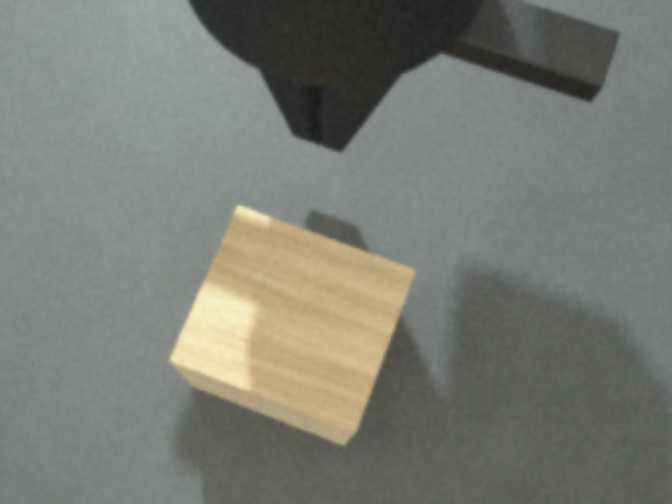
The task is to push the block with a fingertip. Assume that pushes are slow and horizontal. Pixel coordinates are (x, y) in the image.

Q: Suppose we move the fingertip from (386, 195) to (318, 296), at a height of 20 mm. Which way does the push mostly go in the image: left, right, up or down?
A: down

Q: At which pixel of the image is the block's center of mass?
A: (294, 332)

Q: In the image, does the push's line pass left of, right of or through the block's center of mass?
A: Through it

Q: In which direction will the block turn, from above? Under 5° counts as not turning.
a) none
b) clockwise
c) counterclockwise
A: a
